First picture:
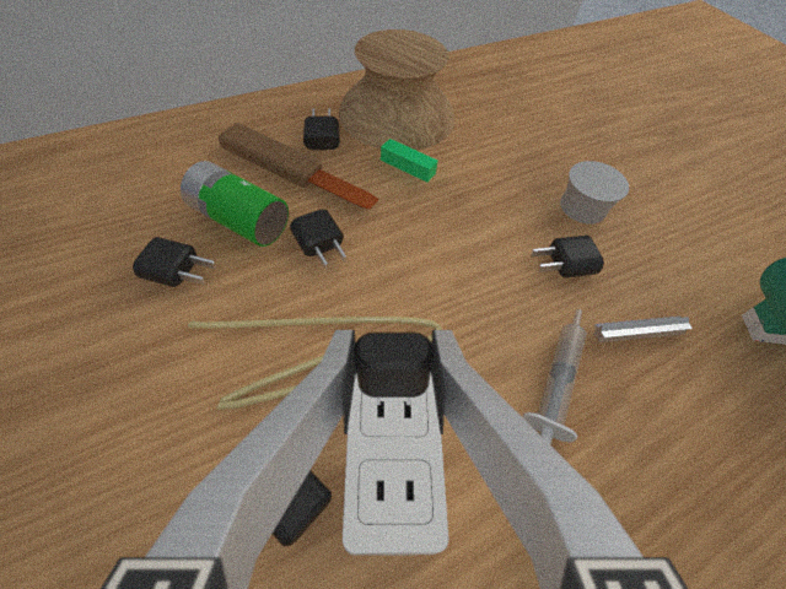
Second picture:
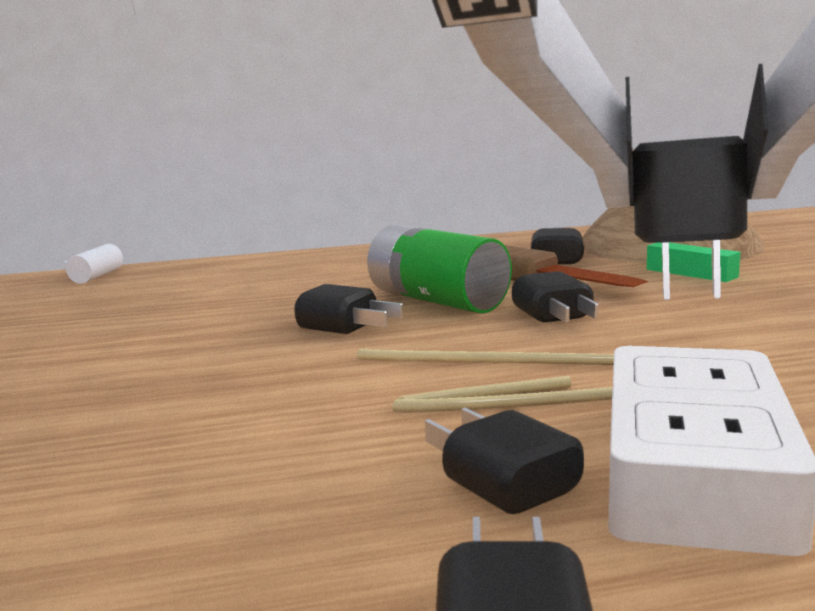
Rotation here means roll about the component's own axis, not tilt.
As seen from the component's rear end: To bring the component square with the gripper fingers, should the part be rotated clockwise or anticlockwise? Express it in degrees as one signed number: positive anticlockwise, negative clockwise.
0
